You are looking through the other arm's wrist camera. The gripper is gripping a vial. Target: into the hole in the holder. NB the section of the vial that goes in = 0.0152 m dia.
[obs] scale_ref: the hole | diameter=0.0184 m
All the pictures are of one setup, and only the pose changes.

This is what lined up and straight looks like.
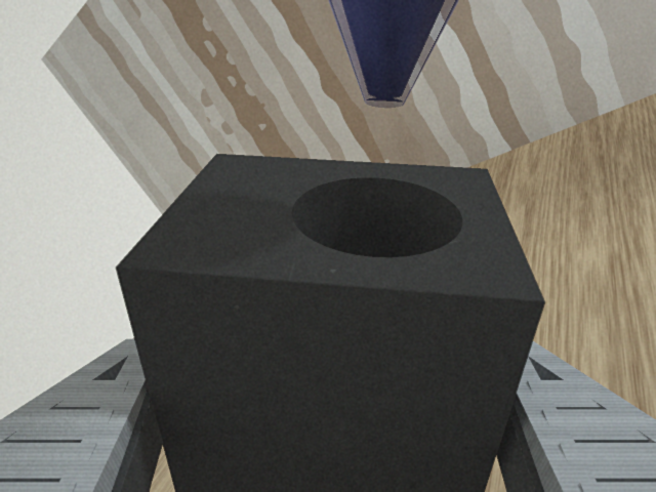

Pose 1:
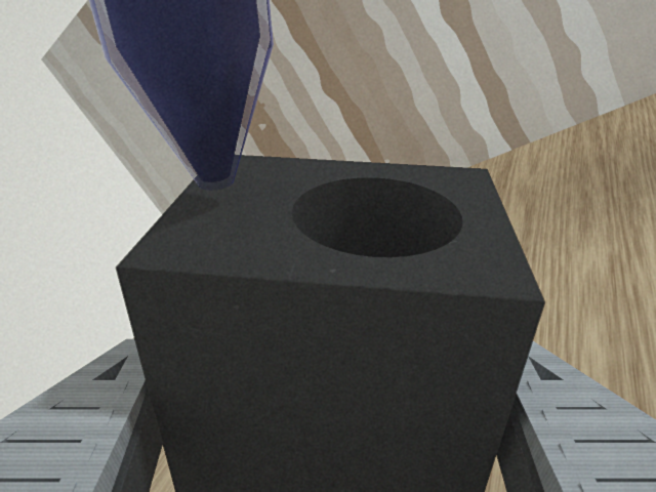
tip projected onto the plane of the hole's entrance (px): (218, 203)
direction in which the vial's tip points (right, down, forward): [0.04, 0.84, 0.54]

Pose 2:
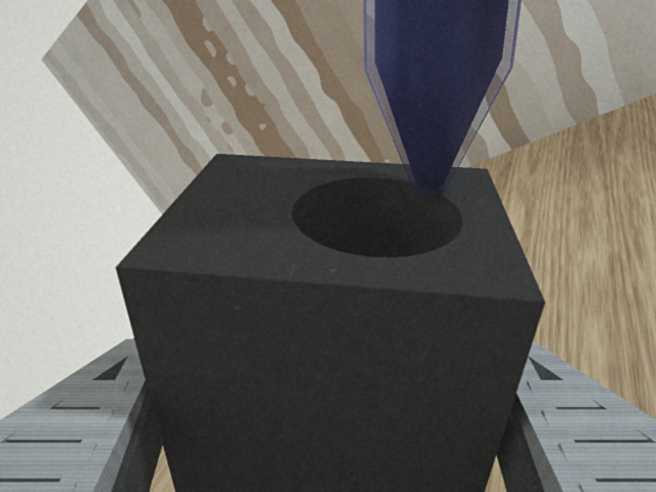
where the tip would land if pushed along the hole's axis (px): (429, 191)
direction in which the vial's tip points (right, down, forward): [0.05, 0.88, 0.47]

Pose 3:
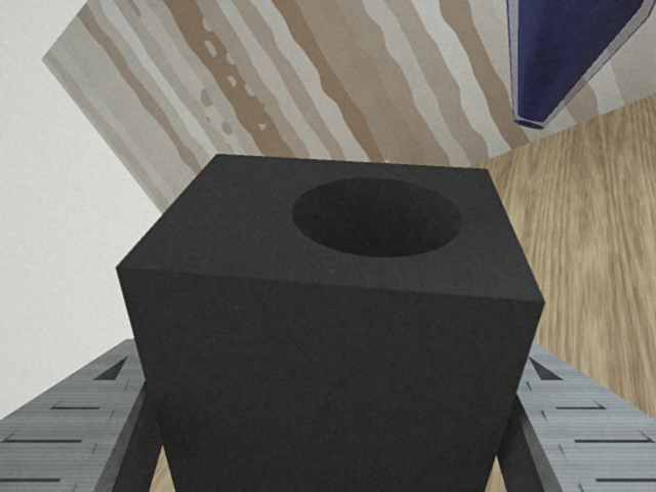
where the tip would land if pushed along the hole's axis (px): (517, 169)
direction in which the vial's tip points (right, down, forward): [-0.16, 0.85, 0.50]

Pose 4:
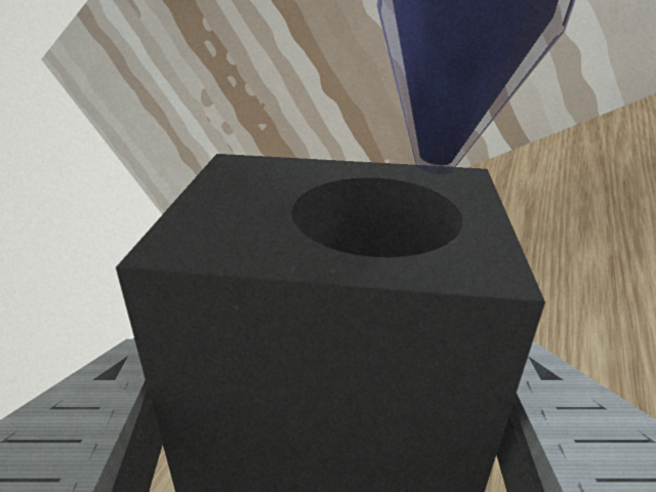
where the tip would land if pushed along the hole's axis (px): (426, 219)
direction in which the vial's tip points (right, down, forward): [-0.07, 0.81, 0.59]

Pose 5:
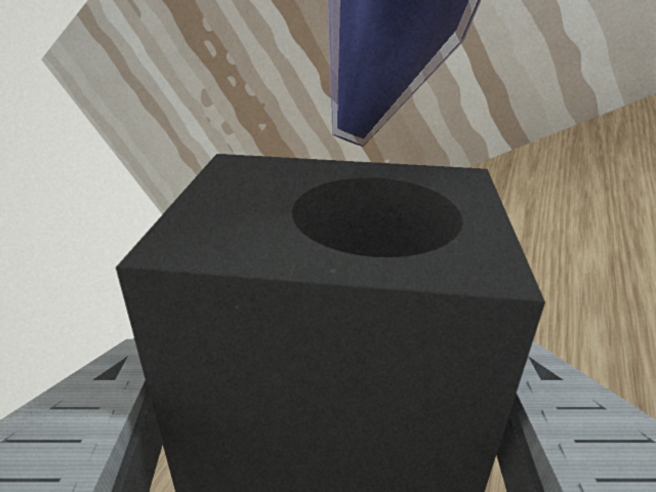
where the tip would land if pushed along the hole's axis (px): (346, 189)
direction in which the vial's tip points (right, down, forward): [-0.35, 0.89, 0.28]
